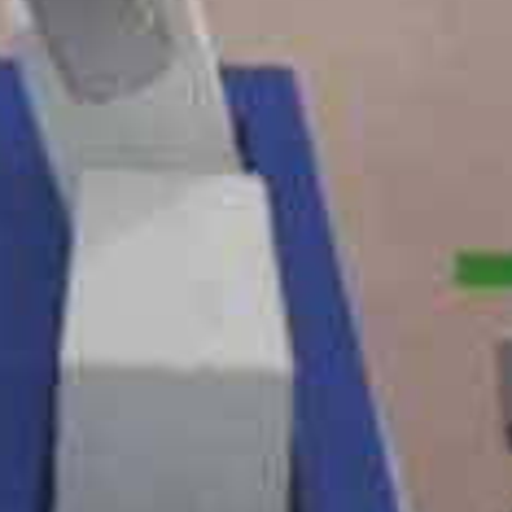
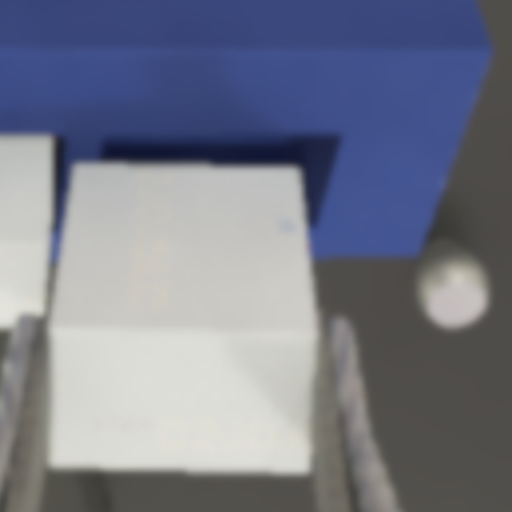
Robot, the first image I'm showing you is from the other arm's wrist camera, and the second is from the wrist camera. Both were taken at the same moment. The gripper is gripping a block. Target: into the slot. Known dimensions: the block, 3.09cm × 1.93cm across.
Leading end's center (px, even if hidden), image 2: (185, 224)
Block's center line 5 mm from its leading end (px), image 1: (142, 110)
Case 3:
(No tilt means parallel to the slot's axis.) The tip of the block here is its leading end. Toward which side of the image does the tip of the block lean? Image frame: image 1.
Right
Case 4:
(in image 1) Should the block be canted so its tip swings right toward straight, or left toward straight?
Left
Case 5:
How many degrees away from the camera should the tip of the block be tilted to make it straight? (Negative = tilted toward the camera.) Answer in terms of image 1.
-8°
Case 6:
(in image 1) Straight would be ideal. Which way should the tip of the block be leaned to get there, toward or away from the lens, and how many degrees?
Toward the lens, 8°
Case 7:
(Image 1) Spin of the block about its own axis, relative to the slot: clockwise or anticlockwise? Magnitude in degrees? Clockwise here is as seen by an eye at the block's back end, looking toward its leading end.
Anticlockwise, 5°
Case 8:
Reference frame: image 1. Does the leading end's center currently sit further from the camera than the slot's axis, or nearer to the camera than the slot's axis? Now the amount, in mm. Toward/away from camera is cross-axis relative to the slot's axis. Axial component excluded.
Nearer, 5 mm
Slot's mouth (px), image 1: (165, 182)
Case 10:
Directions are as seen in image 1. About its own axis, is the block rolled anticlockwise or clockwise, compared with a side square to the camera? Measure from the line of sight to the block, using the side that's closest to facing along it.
Clockwise
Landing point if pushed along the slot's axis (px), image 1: (151, 203)
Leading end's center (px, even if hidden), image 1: (153, 146)
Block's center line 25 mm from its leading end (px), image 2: (181, 380)
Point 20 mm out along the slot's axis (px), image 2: (228, 328)
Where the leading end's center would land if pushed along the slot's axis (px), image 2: (182, 176)
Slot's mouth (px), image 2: (214, 183)
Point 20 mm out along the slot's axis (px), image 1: (171, 25)
